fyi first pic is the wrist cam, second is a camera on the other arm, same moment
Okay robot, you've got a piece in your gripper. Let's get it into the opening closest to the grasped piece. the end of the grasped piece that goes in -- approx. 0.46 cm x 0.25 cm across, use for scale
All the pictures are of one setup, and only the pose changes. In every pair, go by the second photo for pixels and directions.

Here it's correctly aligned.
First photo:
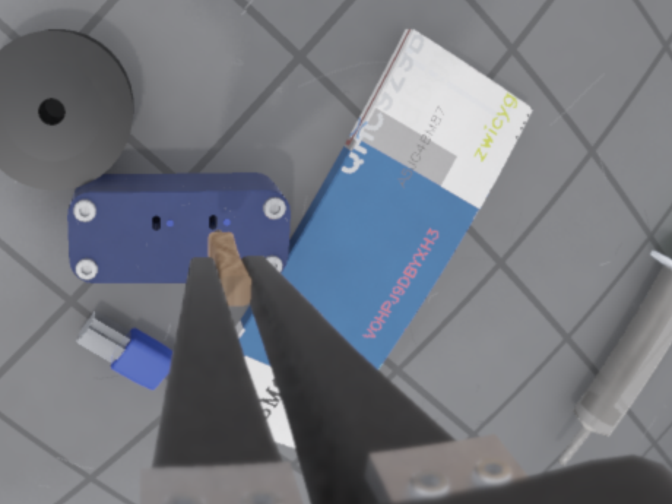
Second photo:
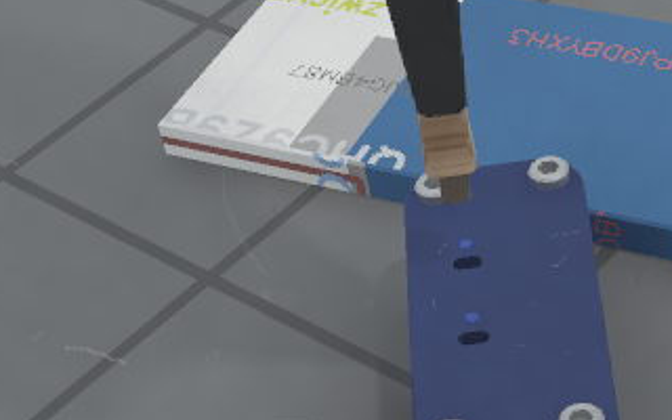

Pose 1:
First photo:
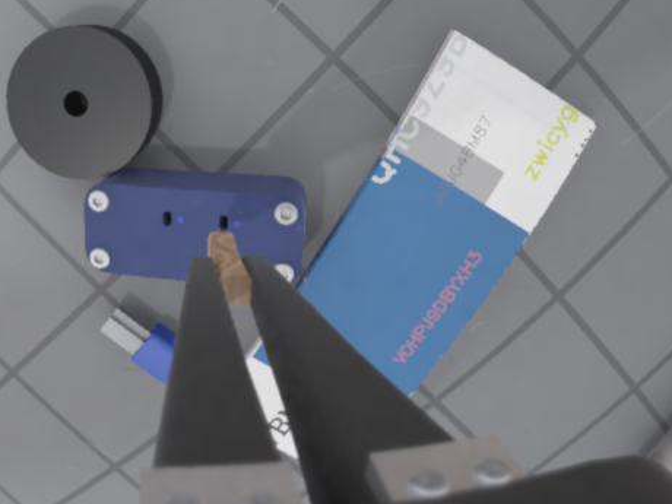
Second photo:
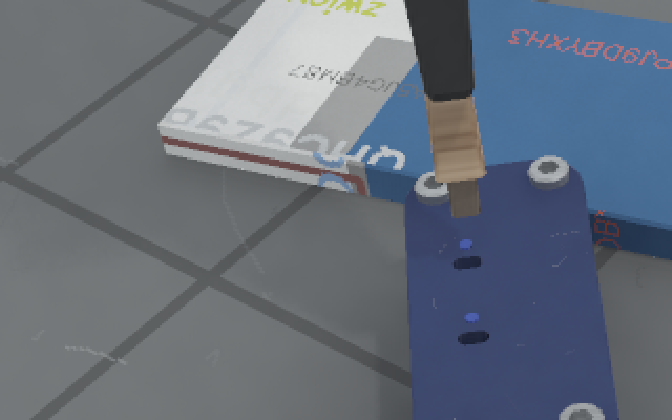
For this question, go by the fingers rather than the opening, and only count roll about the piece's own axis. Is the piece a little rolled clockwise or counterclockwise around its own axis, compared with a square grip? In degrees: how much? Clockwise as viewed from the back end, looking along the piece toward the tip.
0 degrees

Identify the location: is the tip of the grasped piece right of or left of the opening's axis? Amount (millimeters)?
Right, 1.1 mm

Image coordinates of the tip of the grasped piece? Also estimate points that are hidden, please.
(466, 213)

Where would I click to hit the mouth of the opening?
(467, 262)

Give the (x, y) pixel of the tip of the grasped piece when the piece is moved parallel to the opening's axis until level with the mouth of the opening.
(474, 262)

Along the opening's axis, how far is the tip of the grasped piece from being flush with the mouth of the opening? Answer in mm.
10.0 mm
